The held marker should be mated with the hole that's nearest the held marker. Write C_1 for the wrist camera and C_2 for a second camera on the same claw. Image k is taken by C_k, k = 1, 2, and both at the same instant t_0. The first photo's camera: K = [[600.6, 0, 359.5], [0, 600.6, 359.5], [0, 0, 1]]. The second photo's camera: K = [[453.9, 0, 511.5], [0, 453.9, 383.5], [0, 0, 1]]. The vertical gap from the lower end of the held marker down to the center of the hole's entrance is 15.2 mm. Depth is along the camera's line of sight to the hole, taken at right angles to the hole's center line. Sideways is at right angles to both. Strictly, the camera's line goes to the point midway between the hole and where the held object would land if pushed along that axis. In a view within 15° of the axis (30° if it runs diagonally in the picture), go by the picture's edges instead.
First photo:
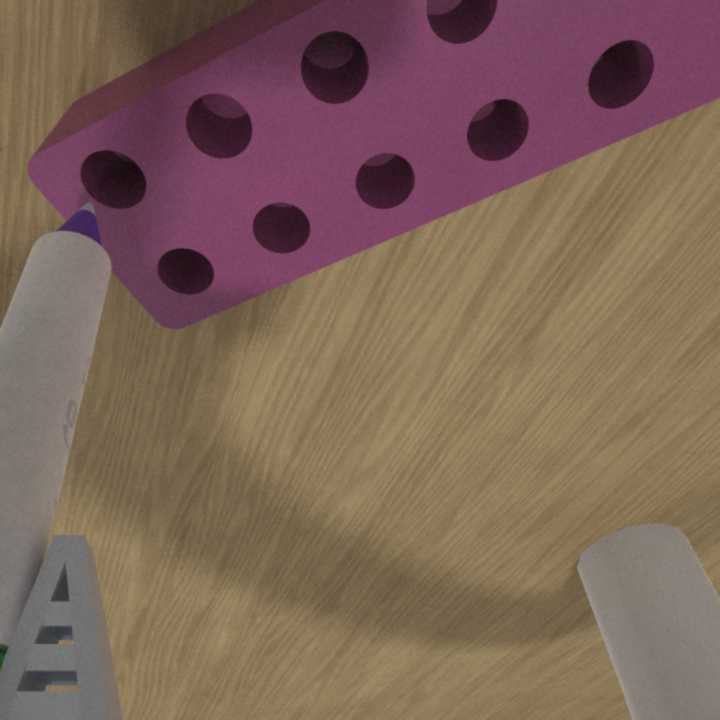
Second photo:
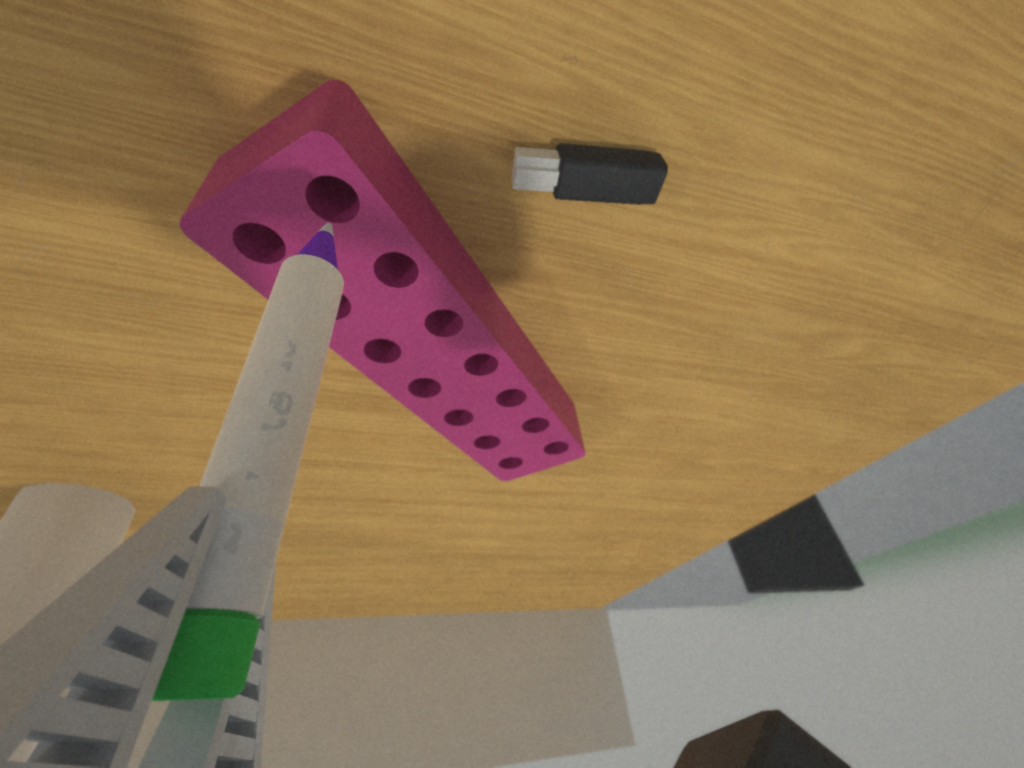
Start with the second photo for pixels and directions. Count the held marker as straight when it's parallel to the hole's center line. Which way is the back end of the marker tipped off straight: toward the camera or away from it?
The back end is tipped away from the camera.

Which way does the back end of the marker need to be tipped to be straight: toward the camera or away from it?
The back end needs to be tipped toward the camera.

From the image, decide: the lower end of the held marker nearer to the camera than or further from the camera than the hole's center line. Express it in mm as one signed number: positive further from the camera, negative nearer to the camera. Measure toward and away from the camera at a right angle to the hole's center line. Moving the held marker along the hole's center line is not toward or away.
-2.1

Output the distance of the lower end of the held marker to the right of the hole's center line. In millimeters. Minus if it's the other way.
0.6

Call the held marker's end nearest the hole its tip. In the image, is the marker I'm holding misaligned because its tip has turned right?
Yes

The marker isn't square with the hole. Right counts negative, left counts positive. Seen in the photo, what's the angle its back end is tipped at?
2°
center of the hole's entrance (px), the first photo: [113, 180]
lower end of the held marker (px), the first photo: [89, 205]
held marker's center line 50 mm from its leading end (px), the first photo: [38, 372]
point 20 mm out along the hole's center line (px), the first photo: [93, 222]
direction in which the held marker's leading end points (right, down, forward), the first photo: [-0.14, -0.71, 0.68]
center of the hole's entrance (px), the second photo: [333, 200]
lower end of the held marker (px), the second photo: [329, 225]
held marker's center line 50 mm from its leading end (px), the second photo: [282, 377]
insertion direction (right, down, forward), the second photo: [-0.10, -0.79, 0.61]
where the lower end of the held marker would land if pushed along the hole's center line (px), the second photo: [336, 194]
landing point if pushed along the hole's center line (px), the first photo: [105, 174]

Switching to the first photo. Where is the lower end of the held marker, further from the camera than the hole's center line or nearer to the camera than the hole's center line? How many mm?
nearer, 0.4 mm
